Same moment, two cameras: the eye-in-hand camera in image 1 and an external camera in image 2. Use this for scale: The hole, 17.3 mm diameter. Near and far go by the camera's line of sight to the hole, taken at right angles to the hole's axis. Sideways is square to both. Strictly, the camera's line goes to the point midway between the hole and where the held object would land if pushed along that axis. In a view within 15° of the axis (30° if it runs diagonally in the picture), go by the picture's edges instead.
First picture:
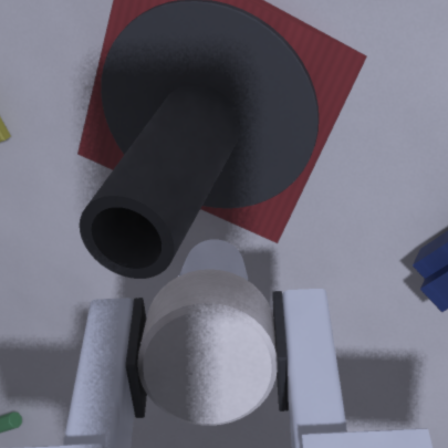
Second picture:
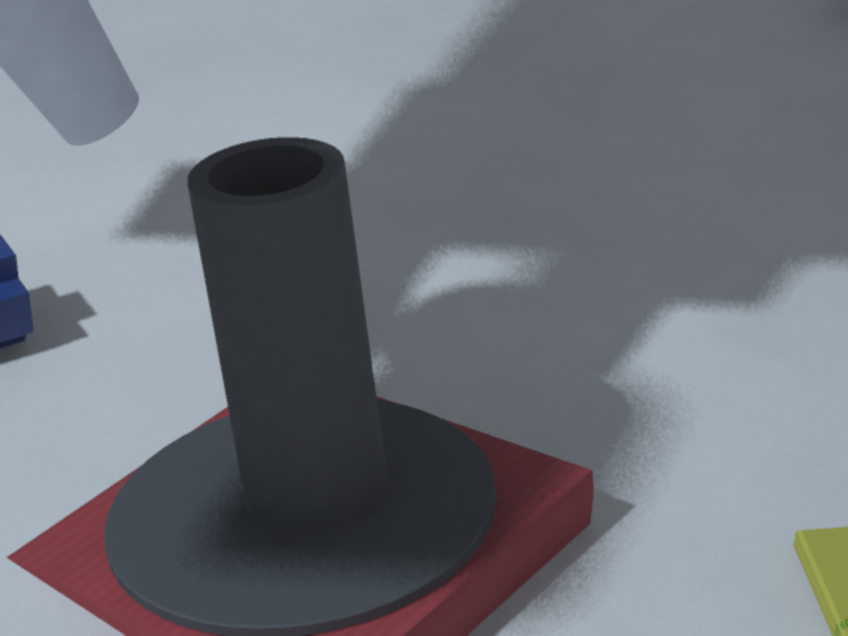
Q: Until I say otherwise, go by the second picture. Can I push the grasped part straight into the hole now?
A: No. Tilt the grasped part's rear end 21 deg to the right and 6 deg away from the viewer, pivoting on its tip. Shift the grasped part 22 mm to the right and 9 mm toward the viewer. Then guide it straight in.

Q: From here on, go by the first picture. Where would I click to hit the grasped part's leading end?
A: (214, 267)

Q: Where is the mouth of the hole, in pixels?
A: (126, 238)

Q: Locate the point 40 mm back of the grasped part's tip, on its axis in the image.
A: (208, 356)

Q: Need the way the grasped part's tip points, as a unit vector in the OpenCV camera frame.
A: [-0.01, -0.40, 0.92]

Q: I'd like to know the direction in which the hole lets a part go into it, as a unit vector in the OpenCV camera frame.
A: [0.25, -0.61, 0.75]

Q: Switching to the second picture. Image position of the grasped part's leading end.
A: (101, 116)

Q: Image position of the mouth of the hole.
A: (265, 170)

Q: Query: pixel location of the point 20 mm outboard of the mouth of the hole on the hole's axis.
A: (245, 42)

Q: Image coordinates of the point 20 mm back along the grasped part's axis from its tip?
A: (27, 9)

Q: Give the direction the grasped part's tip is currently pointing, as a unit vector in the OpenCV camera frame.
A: [0.42, 0.69, 0.58]

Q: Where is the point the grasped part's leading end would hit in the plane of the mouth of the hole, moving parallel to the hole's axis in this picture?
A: (112, 170)

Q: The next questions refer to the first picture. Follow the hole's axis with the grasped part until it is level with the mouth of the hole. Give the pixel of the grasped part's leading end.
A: (225, 243)

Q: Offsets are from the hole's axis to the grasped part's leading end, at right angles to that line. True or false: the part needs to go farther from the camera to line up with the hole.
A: True
